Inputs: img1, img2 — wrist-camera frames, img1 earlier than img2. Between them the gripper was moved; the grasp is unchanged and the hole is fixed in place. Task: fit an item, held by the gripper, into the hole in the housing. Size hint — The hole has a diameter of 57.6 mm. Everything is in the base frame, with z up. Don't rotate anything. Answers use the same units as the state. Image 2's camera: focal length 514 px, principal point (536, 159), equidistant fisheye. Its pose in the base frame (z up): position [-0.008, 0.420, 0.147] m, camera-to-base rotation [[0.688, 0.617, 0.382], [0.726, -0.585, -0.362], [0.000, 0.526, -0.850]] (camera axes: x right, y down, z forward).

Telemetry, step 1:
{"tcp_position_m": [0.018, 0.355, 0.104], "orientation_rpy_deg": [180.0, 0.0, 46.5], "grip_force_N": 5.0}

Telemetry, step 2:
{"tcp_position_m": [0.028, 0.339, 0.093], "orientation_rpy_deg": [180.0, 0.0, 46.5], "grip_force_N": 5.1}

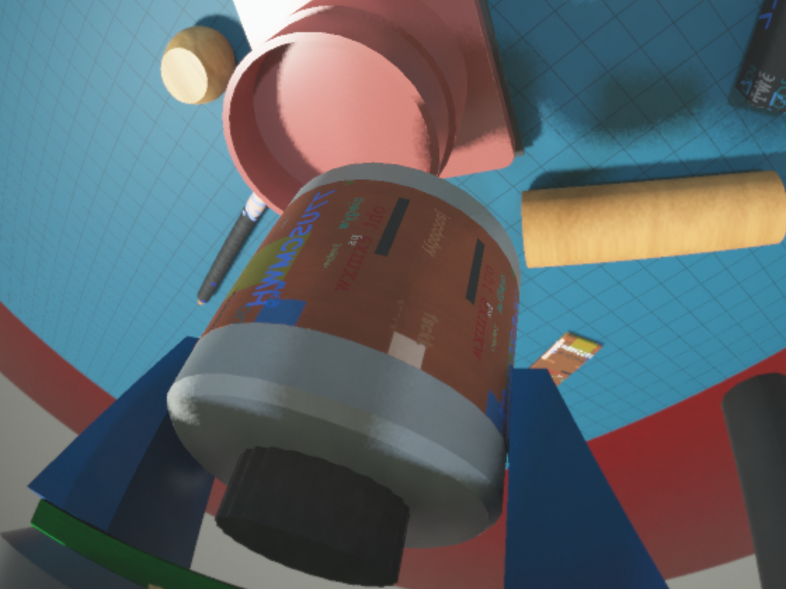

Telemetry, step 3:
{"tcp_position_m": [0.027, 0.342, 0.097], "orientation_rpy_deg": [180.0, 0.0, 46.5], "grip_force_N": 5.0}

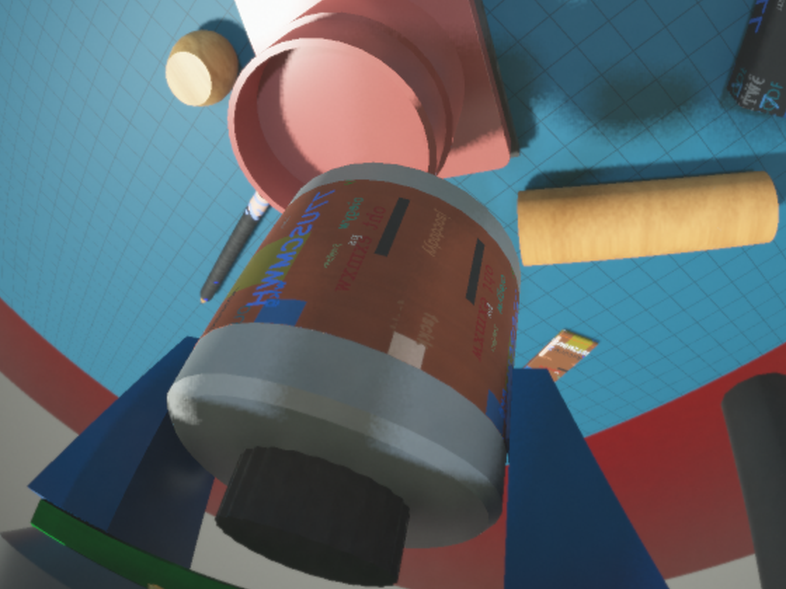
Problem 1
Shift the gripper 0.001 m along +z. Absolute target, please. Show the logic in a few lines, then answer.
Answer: Now at [0.027, 0.342, 0.097]
Move by [0.000, 0.000, 0.001]
x: 0.027 + 0.000 = 0.027
y: 0.342 + 0.000 = 0.342
z: 0.097 + 0.001 = 0.098
So: [0.027, 0.342, 0.098]
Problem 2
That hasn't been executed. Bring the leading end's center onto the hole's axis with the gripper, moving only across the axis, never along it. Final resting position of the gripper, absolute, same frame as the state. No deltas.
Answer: [-0.001, 0.334, 0.097]
